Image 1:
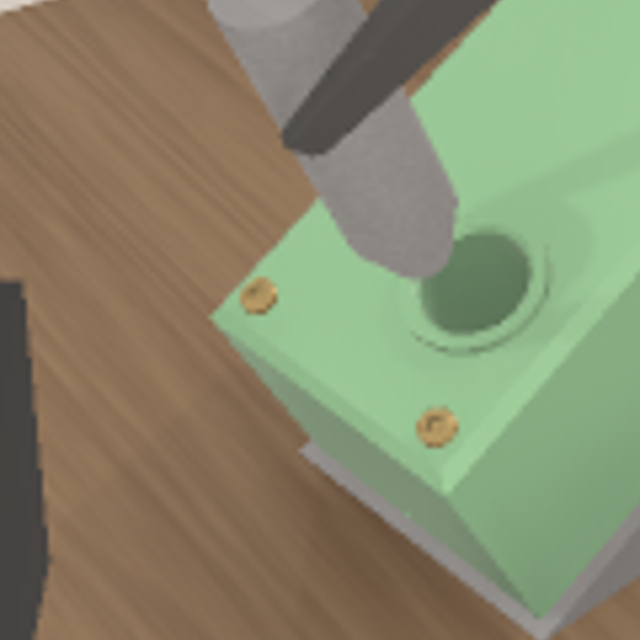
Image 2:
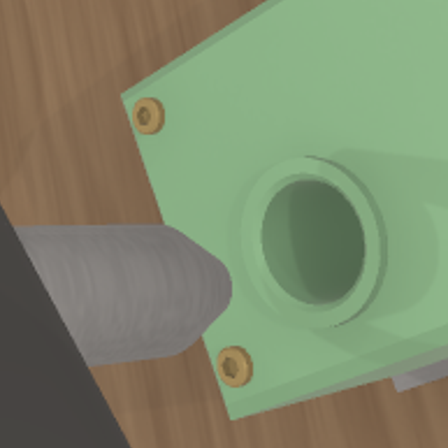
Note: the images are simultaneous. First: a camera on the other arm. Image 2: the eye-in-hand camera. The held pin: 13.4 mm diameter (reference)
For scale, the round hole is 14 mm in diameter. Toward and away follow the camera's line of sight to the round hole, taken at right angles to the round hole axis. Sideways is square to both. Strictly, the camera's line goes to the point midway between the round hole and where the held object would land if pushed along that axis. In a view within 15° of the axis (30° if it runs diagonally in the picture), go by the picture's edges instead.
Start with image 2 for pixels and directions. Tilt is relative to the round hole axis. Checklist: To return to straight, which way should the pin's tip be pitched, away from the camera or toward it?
The tip should be pitched 3° toward the camera.
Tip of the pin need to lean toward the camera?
Yes
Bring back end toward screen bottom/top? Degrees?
Toward screen bottom, 3°
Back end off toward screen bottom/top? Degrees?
Toward screen top, 3°
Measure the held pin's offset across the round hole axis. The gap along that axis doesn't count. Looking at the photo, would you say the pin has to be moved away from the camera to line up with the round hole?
No
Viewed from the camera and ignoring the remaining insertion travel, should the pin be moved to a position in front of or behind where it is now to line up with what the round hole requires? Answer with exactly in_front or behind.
in_front
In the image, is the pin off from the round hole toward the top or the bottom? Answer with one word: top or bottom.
bottom
